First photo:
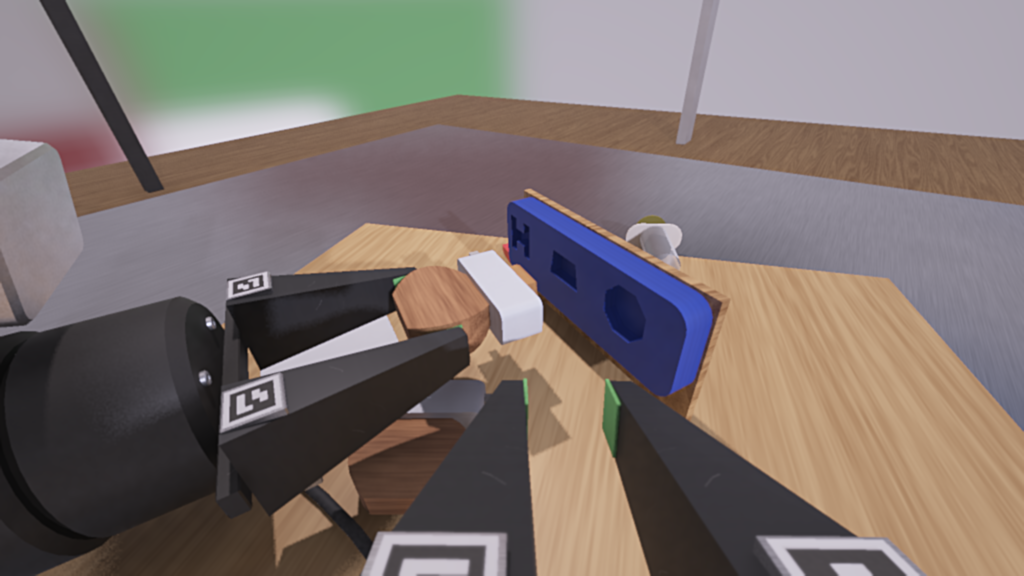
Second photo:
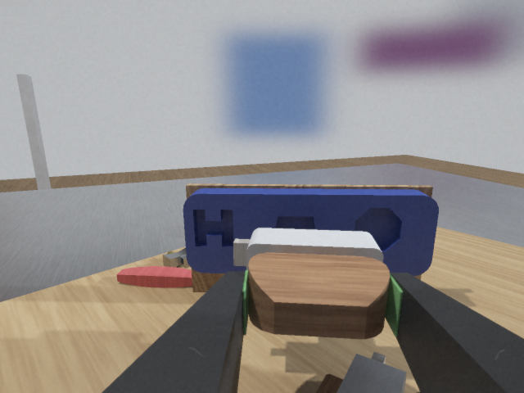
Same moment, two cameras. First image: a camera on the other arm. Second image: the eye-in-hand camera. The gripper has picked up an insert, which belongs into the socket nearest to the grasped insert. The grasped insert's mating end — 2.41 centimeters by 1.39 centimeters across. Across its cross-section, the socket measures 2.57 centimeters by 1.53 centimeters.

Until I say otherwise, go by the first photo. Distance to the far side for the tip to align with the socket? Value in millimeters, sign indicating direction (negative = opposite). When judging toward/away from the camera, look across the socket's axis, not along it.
+6.6
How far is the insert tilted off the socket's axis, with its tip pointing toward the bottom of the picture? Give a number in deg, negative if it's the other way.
+1.8
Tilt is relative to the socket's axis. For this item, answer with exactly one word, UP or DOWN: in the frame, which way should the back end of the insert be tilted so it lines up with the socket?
DOWN
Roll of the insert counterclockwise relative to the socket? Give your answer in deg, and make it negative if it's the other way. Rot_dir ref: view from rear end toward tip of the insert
-0.6
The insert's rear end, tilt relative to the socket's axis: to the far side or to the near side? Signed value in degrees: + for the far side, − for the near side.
+1.9
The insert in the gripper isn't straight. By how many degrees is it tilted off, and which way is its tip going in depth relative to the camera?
1.9°, tip toward the camera
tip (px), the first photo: (527, 284)
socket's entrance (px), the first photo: (563, 269)
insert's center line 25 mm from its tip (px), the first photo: (481, 297)
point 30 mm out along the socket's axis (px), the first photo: (515, 285)
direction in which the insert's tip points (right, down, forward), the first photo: [0.90, -0.26, 0.35]
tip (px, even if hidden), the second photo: (310, 242)
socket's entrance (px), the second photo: (295, 229)
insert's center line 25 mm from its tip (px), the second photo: (313, 265)
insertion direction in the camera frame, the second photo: [0.03, -0.26, 0.96]
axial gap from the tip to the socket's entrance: 26.3 mm
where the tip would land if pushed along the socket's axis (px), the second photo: (306, 224)
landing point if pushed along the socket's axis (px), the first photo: (570, 270)
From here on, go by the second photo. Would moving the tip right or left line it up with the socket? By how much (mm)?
left, 6.6 mm
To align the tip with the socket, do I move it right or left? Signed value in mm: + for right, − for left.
-6.6
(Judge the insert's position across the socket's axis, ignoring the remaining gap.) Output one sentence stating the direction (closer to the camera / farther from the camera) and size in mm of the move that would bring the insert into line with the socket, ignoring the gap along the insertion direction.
Move it 1.5 mm farther from the camera.
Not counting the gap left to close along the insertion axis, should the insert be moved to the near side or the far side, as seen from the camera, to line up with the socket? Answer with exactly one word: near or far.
far
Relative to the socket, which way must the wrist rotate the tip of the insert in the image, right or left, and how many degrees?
Left, 2.5 degrees
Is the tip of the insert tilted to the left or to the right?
The tip is tilted to the right.
